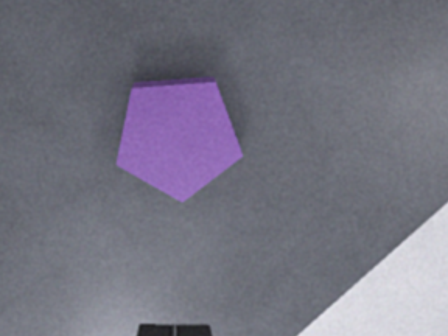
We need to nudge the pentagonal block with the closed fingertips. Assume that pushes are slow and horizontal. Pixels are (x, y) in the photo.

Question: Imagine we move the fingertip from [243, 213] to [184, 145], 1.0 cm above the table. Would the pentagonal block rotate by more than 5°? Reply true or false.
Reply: false
